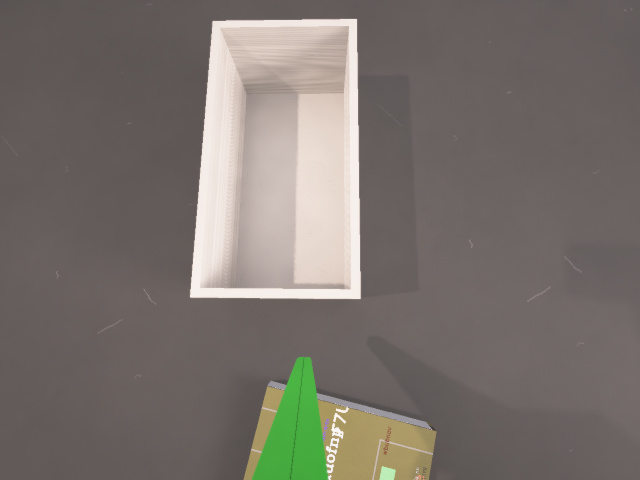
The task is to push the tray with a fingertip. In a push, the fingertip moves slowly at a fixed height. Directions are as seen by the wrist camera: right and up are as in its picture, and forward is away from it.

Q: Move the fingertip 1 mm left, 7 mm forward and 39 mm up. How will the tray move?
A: It slides along with almost no turn.

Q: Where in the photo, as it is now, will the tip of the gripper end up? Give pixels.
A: (302, 268)

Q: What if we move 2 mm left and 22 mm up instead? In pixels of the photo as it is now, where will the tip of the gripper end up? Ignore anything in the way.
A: (300, 310)

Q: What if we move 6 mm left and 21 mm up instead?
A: (289, 311)

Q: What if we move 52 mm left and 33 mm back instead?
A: (142, 399)

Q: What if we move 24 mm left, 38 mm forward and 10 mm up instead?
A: (264, 316)
